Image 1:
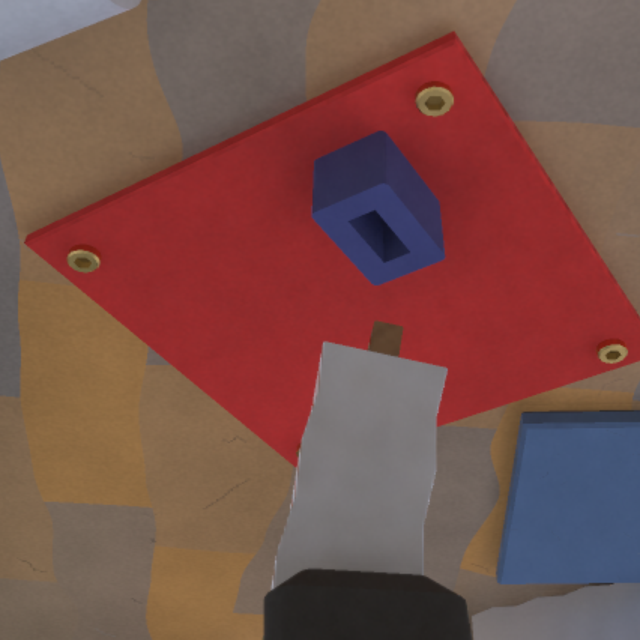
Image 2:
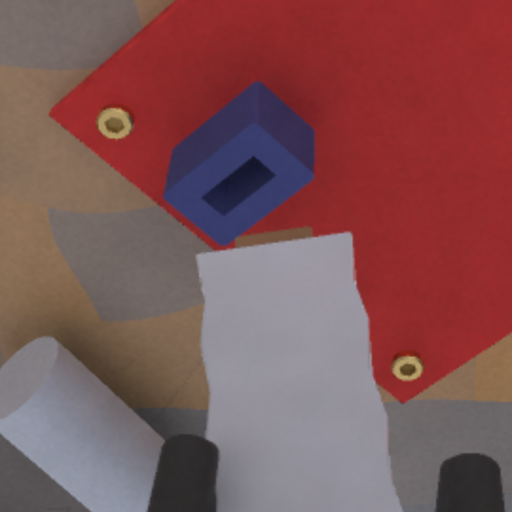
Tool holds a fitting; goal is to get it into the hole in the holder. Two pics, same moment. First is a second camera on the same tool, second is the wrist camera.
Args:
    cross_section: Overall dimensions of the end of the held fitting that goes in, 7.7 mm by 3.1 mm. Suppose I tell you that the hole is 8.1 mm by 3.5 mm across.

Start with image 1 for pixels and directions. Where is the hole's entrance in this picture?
(379, 237)
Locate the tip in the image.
(384, 341)
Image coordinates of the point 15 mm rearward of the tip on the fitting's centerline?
(361, 478)
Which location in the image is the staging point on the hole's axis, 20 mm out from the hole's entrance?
(385, 391)
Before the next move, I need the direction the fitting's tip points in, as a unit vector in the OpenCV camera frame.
[0.17, -0.69, 0.71]
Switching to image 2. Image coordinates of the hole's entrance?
(238, 186)
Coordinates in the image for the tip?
(274, 241)
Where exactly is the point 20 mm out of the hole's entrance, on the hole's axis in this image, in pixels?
(225, 313)
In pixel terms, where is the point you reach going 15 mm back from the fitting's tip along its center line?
(289, 365)
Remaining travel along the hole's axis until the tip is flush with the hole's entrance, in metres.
0.0109 m
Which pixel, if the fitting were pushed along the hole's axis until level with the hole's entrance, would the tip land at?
(277, 177)
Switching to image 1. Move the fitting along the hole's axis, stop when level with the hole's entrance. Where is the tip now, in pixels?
(381, 263)
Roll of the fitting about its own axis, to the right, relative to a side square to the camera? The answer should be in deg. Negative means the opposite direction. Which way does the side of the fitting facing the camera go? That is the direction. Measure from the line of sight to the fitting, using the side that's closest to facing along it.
3
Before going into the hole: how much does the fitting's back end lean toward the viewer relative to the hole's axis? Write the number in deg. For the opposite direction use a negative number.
-5
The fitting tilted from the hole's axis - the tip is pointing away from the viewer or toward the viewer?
toward
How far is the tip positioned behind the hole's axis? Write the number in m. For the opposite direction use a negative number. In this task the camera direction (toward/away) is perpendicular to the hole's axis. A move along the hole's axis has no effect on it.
0.0045
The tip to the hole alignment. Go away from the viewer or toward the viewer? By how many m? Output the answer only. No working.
0.0045 m toward
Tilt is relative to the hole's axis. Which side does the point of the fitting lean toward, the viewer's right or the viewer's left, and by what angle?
The viewer's right, 10°
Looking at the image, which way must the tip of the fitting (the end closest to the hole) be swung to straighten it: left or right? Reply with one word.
left
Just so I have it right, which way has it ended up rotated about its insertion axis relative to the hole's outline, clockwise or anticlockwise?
Clockwise
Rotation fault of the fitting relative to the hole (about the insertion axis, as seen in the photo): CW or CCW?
CW
